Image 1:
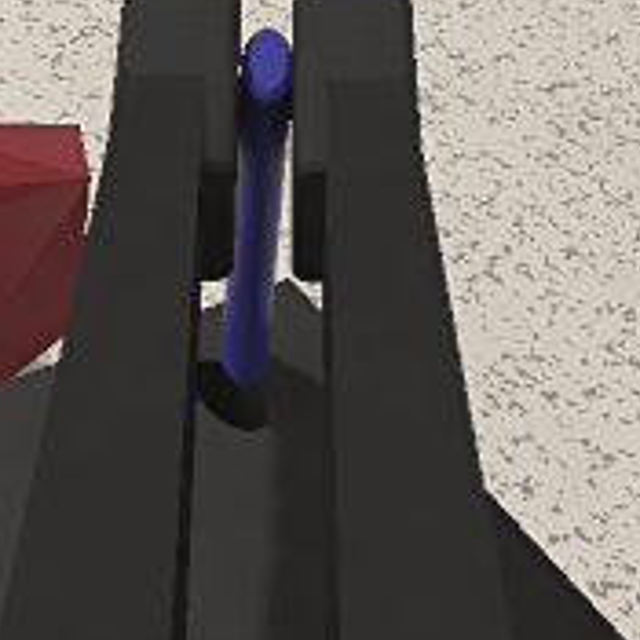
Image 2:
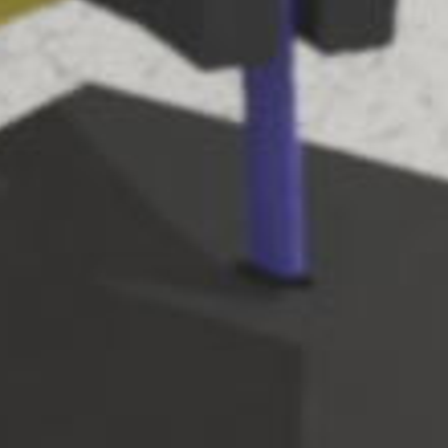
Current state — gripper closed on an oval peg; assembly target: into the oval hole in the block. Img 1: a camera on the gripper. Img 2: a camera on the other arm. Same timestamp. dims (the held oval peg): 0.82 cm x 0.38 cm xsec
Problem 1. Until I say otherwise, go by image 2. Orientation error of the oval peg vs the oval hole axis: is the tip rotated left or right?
right

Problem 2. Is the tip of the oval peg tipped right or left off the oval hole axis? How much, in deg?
4° right

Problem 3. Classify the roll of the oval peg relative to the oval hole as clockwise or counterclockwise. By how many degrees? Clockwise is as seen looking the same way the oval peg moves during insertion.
31° clockwise

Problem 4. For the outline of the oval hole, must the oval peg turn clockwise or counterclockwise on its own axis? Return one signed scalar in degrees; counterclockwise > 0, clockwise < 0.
31

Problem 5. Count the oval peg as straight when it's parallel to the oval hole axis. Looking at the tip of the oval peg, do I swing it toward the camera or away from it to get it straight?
Away

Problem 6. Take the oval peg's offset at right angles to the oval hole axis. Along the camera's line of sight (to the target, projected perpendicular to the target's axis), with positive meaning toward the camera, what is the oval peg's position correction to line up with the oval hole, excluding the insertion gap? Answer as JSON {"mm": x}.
{"mm": -3}

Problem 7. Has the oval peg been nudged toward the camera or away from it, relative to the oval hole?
Toward it

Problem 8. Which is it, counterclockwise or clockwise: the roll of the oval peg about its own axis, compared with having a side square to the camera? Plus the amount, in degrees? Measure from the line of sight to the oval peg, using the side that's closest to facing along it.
28° counterclockwise
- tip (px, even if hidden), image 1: (244, 352)
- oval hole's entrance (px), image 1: (229, 394)
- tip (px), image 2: (275, 265)
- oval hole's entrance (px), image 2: (272, 275)
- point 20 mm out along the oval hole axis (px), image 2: (280, 77)
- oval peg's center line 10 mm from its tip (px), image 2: (271, 165)
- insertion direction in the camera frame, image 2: [-0.09, 0.82, 0.56]
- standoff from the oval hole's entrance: 2 mm
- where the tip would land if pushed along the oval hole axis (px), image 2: (274, 287)
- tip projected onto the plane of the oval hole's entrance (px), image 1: (244, 374)

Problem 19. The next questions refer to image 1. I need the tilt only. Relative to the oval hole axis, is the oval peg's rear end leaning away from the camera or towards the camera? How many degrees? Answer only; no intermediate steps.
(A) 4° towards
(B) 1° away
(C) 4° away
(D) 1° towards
A
